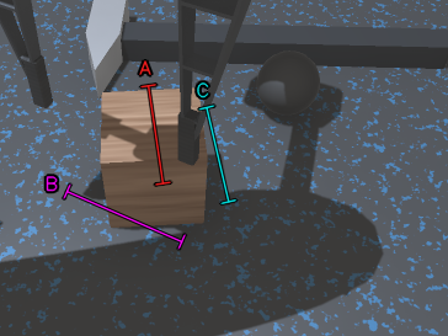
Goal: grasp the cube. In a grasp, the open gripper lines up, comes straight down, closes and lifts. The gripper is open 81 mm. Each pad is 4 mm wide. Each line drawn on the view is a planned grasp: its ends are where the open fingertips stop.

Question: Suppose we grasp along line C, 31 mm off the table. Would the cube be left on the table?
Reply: Yes
